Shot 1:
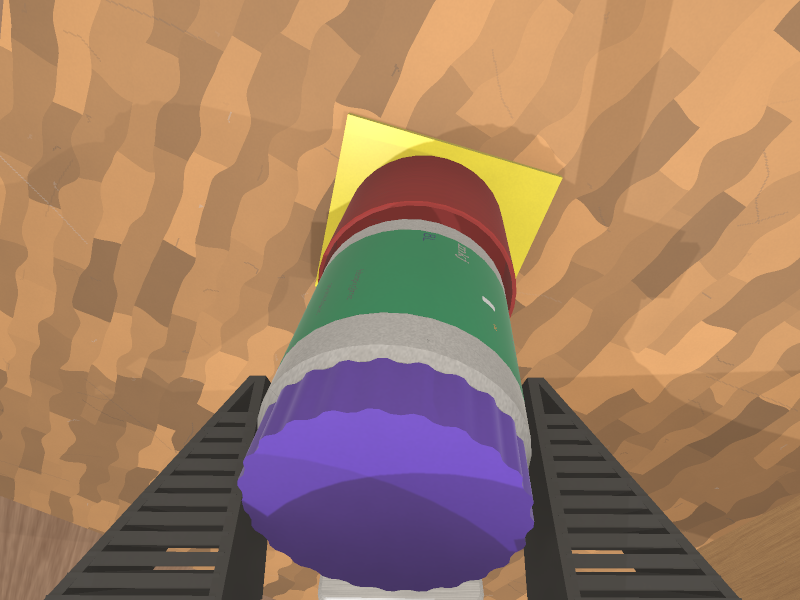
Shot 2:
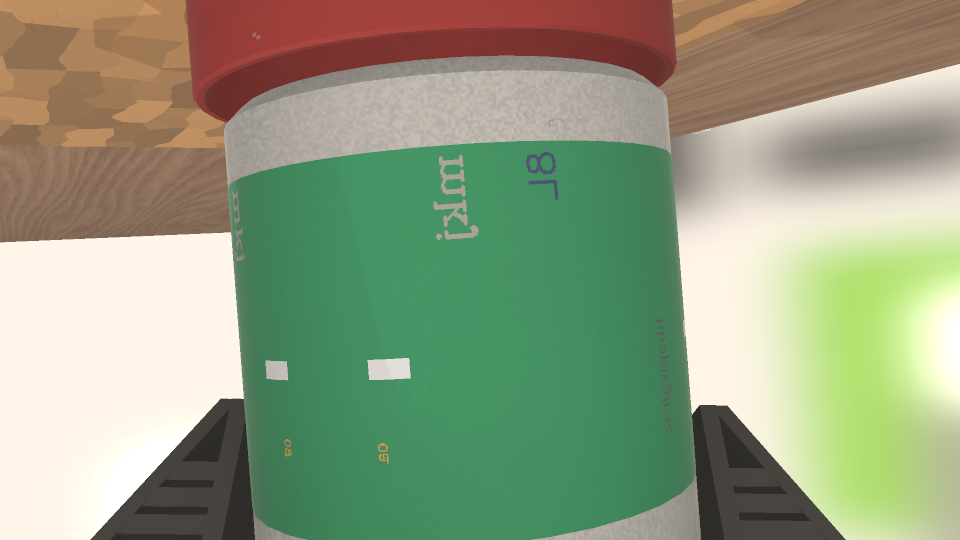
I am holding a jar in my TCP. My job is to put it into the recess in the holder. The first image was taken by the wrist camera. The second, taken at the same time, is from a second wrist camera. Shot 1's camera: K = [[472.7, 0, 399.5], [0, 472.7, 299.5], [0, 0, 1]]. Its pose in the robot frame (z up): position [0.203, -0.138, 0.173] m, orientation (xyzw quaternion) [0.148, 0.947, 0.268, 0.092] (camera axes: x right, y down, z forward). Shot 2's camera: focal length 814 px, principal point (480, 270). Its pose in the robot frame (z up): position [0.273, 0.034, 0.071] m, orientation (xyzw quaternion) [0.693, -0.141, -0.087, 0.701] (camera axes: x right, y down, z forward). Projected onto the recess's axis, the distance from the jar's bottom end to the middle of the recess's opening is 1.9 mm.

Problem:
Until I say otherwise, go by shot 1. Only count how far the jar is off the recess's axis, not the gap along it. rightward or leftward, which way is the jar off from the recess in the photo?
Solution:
leftward
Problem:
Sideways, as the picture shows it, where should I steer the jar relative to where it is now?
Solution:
Further right
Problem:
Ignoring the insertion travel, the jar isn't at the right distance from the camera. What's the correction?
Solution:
Bring it closer to the camera.
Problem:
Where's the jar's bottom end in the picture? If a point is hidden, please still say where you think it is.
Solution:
(411, 301)
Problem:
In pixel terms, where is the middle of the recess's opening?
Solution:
(415, 295)
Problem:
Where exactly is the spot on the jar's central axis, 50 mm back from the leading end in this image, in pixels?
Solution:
(395, 424)
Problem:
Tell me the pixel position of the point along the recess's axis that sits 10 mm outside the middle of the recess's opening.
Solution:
(413, 313)
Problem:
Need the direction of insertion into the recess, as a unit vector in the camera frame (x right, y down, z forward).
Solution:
[0.09, -0.54, 0.84]
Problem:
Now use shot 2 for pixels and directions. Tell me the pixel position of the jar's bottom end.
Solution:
(446, 110)
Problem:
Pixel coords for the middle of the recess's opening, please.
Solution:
(438, 98)
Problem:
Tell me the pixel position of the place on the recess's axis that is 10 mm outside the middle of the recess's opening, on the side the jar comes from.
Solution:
(444, 173)
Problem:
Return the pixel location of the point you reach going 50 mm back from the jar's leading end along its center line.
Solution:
(475, 490)
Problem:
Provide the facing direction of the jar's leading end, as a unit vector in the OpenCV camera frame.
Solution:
[-0.08, -1.00, 0.00]
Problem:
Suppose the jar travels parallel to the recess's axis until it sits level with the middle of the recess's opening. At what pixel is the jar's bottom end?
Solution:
(445, 95)
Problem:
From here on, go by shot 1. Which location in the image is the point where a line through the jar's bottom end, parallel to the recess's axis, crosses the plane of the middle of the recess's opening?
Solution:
(412, 298)
